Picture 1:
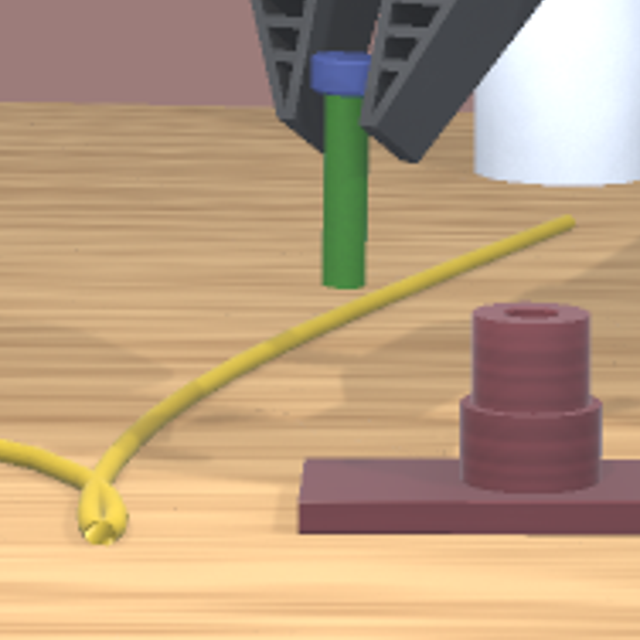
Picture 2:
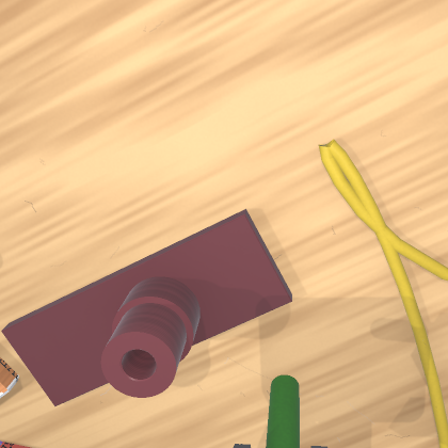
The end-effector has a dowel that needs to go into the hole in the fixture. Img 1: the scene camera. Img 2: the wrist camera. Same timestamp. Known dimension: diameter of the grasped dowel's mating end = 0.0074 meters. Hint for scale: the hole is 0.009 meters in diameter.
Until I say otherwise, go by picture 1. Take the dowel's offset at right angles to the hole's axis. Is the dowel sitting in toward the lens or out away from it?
out
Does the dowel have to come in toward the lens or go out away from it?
in
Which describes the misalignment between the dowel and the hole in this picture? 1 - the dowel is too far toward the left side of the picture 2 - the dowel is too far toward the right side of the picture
1
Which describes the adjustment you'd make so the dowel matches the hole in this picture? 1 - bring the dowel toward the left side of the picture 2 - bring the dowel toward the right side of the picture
2
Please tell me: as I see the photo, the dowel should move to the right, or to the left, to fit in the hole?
To the right
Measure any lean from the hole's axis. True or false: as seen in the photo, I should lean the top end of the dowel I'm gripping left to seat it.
True
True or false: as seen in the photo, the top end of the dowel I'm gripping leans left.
False
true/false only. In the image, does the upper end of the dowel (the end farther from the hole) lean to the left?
false
